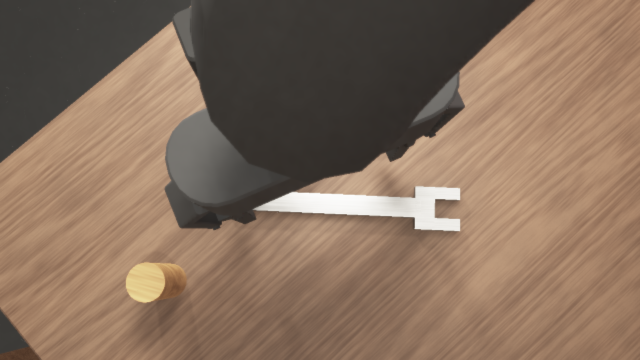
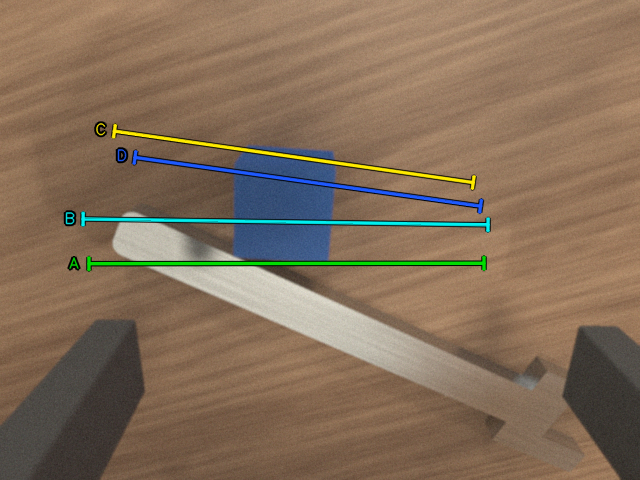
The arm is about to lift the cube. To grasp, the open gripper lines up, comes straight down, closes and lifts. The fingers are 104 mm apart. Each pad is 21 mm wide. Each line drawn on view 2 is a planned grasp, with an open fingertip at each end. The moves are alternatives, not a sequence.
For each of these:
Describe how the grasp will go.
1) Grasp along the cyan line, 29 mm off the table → The fingers miss it, and close on air.
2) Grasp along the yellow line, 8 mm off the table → It's held firmly, and lifts cleanly.
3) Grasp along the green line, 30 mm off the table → The fingers miss it, and close on air.
